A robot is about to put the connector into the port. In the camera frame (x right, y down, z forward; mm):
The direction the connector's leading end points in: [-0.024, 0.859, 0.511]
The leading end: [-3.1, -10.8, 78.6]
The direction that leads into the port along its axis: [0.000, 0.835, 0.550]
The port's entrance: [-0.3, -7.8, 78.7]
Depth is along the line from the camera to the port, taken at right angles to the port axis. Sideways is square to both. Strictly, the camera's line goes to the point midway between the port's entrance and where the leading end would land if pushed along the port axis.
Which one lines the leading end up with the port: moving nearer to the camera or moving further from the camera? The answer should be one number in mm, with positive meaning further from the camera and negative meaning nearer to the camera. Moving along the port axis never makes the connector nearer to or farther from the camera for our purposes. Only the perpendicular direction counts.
-1.6

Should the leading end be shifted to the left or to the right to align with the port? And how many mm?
right, 2.8 mm

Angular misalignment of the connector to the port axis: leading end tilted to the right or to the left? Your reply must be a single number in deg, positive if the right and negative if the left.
-1

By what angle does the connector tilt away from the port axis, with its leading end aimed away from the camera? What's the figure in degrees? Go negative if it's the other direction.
-3
